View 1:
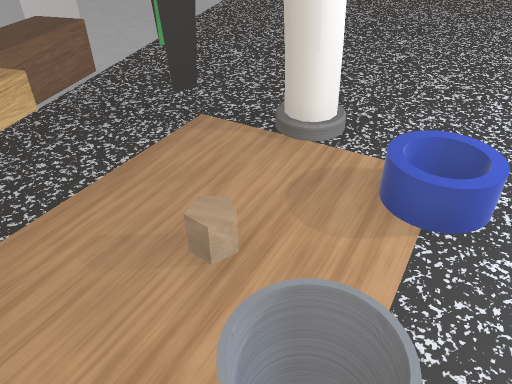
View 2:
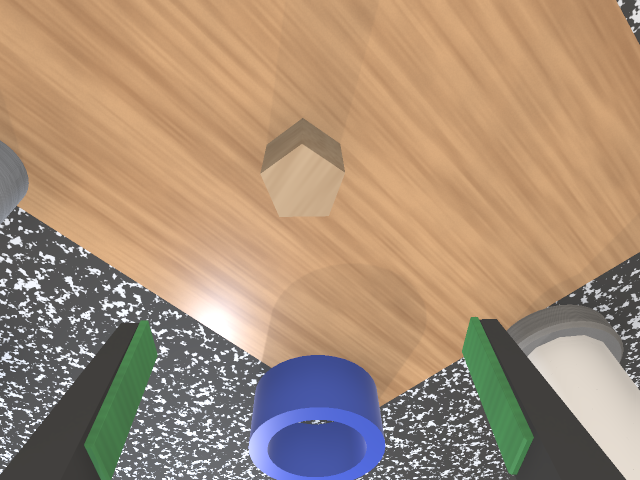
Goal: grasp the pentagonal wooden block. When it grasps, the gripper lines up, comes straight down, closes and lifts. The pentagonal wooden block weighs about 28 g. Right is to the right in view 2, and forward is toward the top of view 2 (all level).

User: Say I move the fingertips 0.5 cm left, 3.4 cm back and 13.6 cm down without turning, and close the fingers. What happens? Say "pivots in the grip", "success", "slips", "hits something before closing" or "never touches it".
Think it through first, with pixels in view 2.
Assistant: Open fingertips: (227, 205) and (374, 204)
Their height above the table: 2.3 cm
Way in: clear.
The fingers overlap it by 1.7 cm from their tips.
Width at the pads: 2.7 cm
Once gripped, the pads press on it about 20° from head-on.
Weight: about 28 g
Center of mass: (303, 169), 1.7 cm horizontally from the middle of where it's gripped
The pads can hold that.
Answer: success
